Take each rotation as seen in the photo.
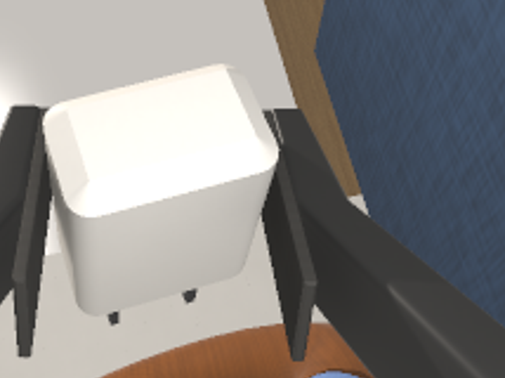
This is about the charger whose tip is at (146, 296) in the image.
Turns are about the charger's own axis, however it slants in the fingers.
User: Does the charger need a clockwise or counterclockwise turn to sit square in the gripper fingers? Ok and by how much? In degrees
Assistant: clockwise, 18°
